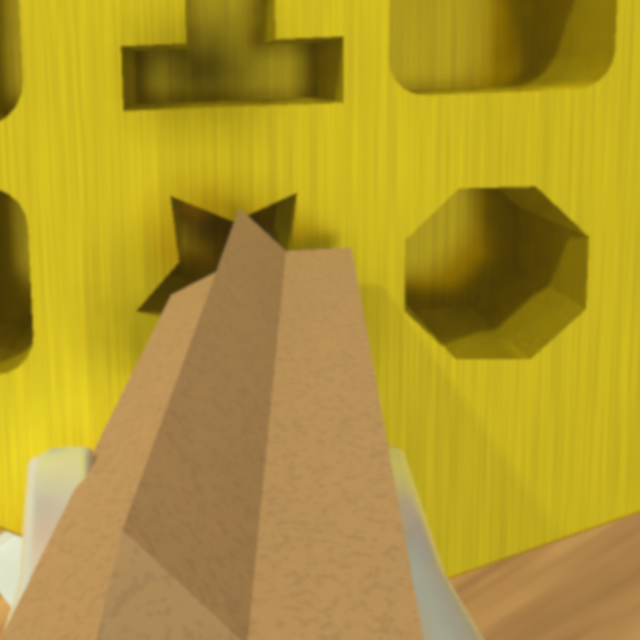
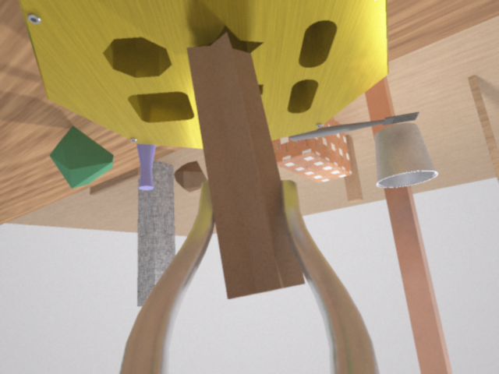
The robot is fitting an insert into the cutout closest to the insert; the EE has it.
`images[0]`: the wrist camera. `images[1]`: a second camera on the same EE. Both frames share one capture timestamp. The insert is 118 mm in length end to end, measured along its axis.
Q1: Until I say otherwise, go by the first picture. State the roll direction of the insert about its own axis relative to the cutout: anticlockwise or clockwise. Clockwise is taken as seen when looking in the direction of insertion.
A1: clockwise
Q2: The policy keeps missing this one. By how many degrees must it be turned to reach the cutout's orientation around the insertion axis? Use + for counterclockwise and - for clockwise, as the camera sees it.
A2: 20°
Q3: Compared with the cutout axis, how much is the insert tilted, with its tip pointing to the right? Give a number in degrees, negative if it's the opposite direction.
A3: 6
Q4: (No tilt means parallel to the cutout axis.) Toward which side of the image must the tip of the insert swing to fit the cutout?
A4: Left
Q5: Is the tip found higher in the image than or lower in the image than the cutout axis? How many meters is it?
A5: 0.0028 m lower
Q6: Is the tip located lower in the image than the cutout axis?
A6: yes
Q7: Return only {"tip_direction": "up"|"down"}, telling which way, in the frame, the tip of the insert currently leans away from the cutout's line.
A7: {"tip_direction": "up"}
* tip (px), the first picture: (267, 299)
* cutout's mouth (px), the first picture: (234, 278)
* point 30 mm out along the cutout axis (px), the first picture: (241, 317)
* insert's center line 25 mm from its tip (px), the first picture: (261, 342)
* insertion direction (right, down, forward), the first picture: [0.12, -0.16, 0.98]
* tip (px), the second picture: (217, 58)
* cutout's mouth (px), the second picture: (228, 52)
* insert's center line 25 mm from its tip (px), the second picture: (225, 99)
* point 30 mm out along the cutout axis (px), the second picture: (232, 103)
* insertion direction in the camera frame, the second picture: [-0.08, -0.96, 0.27]
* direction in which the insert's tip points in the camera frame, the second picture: [-0.19, -0.93, 0.31]
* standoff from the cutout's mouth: 0.0052 m
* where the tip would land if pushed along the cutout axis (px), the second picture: (216, 49)
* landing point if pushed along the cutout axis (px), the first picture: (265, 293)
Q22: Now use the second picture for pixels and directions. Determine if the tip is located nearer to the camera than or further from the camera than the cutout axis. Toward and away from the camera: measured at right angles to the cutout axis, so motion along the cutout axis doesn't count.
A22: nearer
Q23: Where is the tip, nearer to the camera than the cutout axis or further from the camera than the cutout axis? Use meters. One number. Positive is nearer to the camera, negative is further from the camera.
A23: 0.0028
